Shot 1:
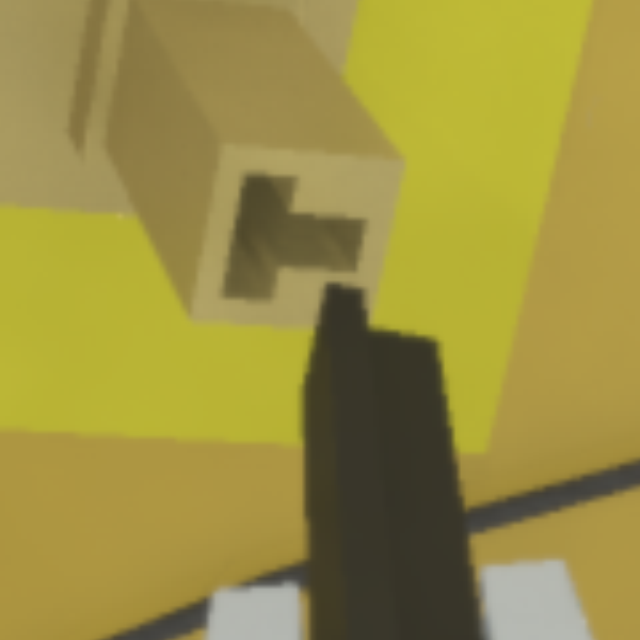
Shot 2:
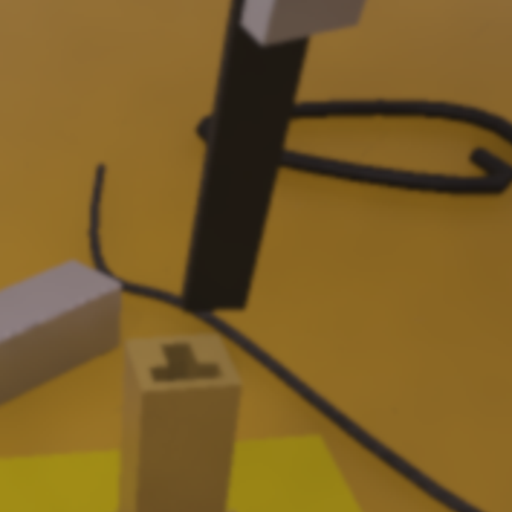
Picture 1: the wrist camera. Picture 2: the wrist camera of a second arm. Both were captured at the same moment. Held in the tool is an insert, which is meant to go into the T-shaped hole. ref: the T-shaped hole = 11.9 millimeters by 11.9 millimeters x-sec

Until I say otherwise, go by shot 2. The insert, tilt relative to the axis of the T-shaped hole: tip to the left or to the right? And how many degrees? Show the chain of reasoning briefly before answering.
Tip at (208, 291)
30 mm back along its center line: (239, 135)
If it were straight, that would be at (225, 112)
The difference has a component of 14.7 px to the right
At about 6.86 px/mm, that's 14.7 / 6.86 = 2.1 mm
Its tail end leans asin(2.1 / 30) = 4° that way, so its tip points to the left
Final answer: left, 4 deg
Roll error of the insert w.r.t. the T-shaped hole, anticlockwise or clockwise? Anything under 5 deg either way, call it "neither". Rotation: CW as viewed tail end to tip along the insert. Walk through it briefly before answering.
Across its tip, its midline runs from (177, 293) to (238, 290)
Matched to the T-shaped hole, that would run from (177, 293) to (238, 289)
So it's rolled about 1° clockwise
Final answer: neither
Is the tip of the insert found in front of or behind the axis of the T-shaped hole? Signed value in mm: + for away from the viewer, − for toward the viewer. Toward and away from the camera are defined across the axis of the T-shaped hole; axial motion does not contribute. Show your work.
Shot 2: tip at (208, 291), T-shaped hole at (181, 361)
Shot 1: tip at (373, 346), T-shaped hole at (297, 241)
Let g be the gap along the axis, d the offset away from shot 2's camera, and s the offset to the right in shot 2
s ≈ 3.4 mm
In shot 2 it looks 11.9 mm out along the axis: 0.85 g + 0.52 d - 0.01 s = 11.9
In shot 1 it looks 0.7 mm across the axis (right is positive): 0.57 d - 0.82 s = 0.7
Solving: g = 10.3 mm, d = 6.1 mm
Final answer: 6.1
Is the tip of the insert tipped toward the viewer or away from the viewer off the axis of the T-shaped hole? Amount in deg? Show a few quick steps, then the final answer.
If it were straight, the insert would be seen about 62° from end-on
It's seen about 49° from end-on
Its tail end leans 62 - 49 = 13° toward the viewer, so its tip points away from the viewer
Final answer: away, 13 deg
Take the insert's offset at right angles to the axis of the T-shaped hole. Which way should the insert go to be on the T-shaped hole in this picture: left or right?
left
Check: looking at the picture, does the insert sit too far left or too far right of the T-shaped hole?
Too far right
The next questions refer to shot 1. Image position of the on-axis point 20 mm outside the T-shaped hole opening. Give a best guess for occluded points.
(359, 341)
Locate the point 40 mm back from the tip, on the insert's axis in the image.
(396, 583)
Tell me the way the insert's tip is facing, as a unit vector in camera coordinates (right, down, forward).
[-0.08, -0.33, 0.94]
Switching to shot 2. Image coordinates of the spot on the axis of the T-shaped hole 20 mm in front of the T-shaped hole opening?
(190, 253)
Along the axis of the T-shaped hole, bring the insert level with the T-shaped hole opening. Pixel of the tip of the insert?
(203, 344)
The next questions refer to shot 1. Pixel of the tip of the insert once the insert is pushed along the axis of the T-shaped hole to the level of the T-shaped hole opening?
(341, 295)
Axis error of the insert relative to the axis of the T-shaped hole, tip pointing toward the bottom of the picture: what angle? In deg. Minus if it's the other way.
3
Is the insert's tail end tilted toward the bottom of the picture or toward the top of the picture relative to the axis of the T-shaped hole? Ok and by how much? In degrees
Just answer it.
up, 3 deg
